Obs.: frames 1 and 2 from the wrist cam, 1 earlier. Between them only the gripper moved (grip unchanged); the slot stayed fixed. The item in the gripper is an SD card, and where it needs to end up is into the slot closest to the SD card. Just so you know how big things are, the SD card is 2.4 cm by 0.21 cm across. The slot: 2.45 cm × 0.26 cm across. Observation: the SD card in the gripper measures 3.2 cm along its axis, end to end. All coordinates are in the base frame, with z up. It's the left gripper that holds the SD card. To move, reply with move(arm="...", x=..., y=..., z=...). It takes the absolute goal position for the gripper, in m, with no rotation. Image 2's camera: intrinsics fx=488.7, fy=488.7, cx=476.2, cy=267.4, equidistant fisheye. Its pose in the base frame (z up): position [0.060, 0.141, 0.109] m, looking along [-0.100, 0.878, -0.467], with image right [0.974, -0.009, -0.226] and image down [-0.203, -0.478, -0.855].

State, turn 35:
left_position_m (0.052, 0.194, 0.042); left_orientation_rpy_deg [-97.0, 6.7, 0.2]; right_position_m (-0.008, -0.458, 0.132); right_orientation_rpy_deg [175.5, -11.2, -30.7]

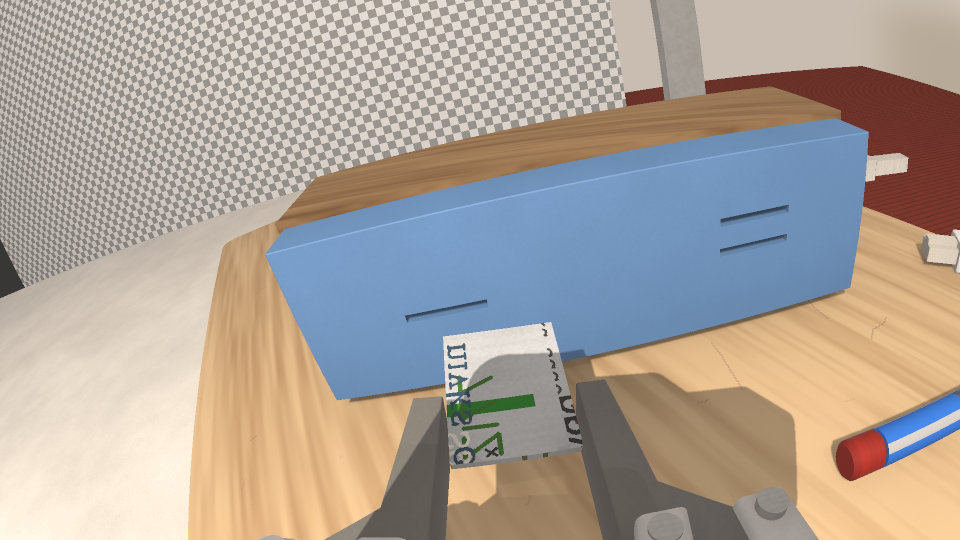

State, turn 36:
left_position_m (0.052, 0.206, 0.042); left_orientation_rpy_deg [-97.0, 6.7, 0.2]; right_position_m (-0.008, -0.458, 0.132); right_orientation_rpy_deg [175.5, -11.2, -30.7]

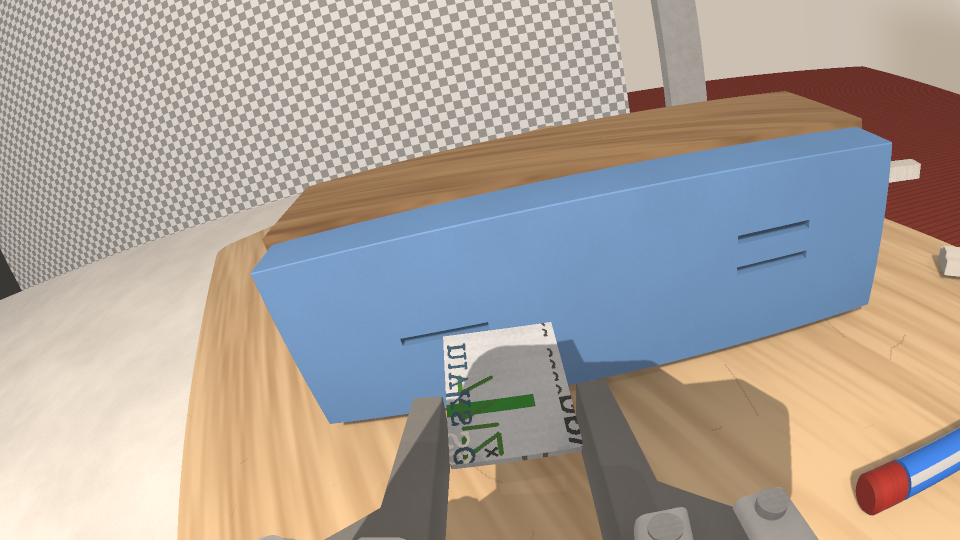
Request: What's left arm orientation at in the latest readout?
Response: [-97.0, 6.7, 0.2]
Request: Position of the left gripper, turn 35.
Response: (0.052, 0.194, 0.042)
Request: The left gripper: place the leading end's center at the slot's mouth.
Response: move(arm="left", x=0.036, y=0.225, z=0.031)
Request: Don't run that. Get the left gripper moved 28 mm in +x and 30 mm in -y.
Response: move(arm="left", x=0.080, y=0.176, z=0.042)
